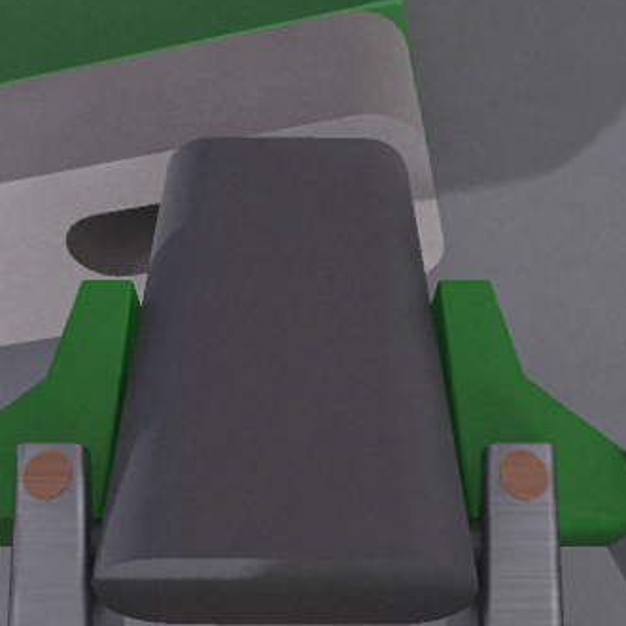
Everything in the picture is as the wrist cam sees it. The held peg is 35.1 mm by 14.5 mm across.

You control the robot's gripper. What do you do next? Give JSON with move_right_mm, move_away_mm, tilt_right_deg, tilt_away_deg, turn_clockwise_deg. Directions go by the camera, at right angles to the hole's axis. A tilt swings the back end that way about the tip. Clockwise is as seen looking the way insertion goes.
{"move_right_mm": -16.3, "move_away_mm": 15.2, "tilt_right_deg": 1, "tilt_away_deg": 2, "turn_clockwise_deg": -14}
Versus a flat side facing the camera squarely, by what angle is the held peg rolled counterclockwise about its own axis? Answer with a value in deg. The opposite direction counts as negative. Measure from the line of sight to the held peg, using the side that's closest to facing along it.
0
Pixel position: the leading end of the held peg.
(287, 176)
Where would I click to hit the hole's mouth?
(174, 235)
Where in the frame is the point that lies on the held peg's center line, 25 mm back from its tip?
(286, 312)
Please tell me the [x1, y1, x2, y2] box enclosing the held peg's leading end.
[167, 137, 406, 212]
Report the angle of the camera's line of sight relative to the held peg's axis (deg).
41
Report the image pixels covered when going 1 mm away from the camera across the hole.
4.2
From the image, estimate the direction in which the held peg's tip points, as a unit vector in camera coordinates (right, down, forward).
[0.00, -0.65, 0.76]
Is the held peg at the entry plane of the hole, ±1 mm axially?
Yes
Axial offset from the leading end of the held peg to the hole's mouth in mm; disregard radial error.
0.5 mm
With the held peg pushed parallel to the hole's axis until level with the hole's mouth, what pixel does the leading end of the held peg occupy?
(287, 174)
